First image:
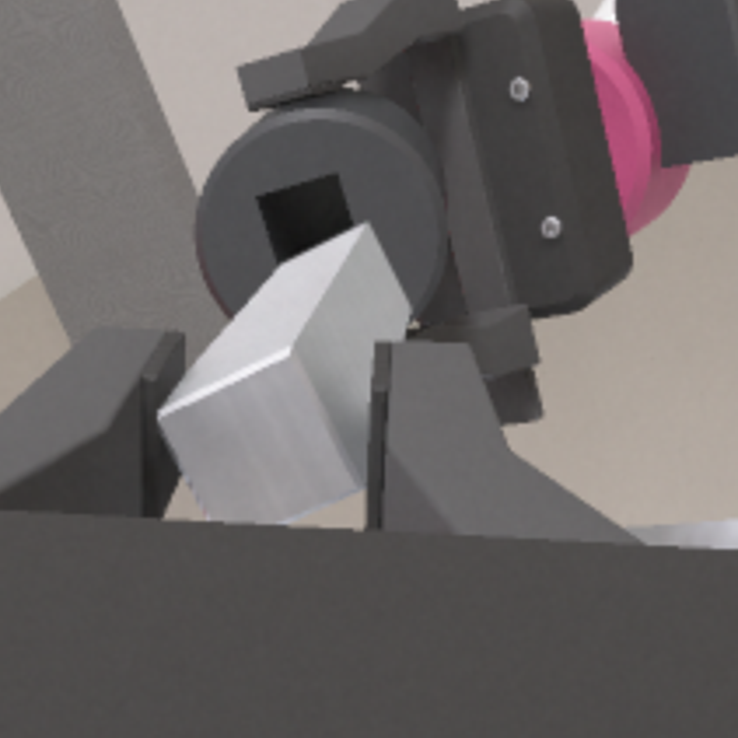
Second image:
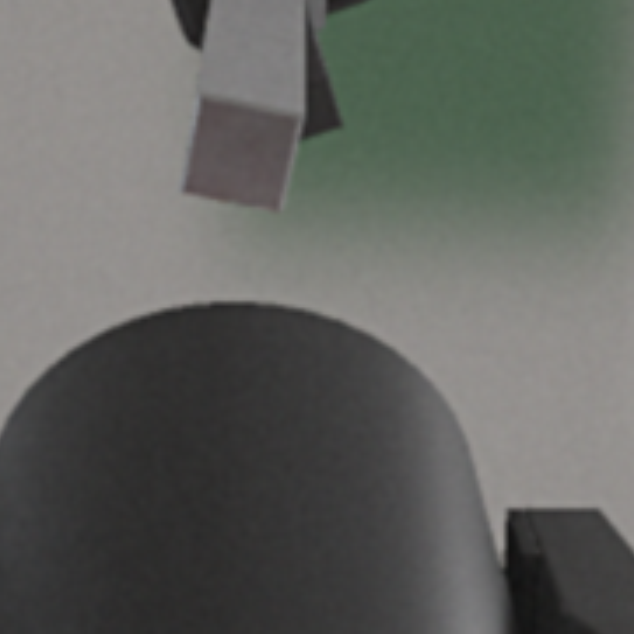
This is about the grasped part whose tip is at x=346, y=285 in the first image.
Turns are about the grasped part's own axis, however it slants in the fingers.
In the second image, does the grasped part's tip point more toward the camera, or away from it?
Toward
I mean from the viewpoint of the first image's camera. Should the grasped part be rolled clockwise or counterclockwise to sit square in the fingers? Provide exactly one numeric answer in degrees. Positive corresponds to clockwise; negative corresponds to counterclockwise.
28.9
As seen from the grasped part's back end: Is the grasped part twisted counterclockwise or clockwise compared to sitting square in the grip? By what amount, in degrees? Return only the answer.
28.9° counterclockwise
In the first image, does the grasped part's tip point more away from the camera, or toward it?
Away
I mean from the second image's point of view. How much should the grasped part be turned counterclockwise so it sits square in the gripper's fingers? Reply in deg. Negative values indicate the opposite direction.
28.9
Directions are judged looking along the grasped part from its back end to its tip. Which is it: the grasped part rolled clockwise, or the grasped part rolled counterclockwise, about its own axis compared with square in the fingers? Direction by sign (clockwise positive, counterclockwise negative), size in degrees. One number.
-28.9
